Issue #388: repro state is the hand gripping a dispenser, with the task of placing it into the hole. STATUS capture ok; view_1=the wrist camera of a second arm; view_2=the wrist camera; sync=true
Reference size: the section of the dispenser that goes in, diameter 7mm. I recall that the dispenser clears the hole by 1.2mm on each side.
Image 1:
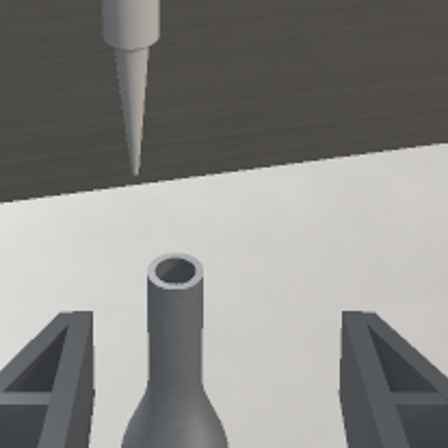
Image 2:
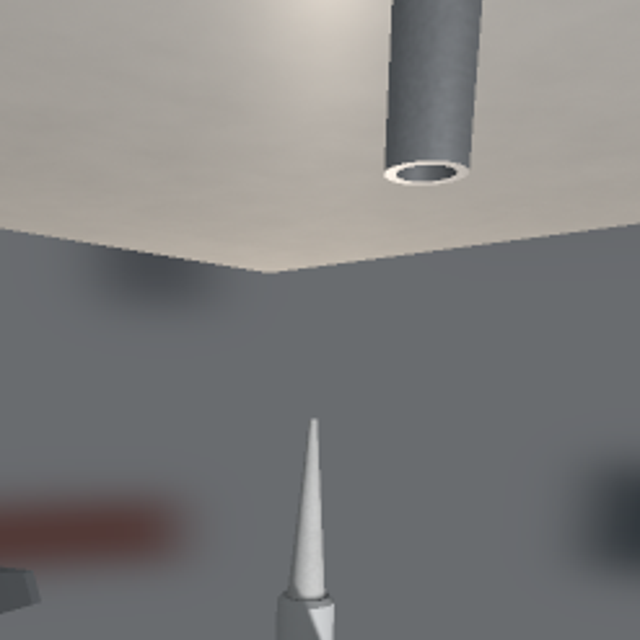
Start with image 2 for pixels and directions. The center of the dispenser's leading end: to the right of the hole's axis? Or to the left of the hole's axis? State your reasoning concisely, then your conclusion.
Tip at x=313, y=419, hole at x=426, y=173
Gap along the axis ≈ 38.0 mm
Pushed straight in, it lands at x=318, y=172
Its miss has a component of 108.0 px to the left
Scale that way ≈ 6.39 px/mm
Offset = 108.0 / 6.39 = 16.9 mm
Answer: Left
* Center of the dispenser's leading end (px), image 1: x=135, y=173
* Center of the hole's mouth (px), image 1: x=175, y=270
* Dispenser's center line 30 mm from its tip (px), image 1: x=131, y=48
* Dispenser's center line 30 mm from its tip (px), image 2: x=306, y=585
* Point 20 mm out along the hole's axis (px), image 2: x=417, y=309
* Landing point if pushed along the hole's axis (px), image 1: x=137, y=314
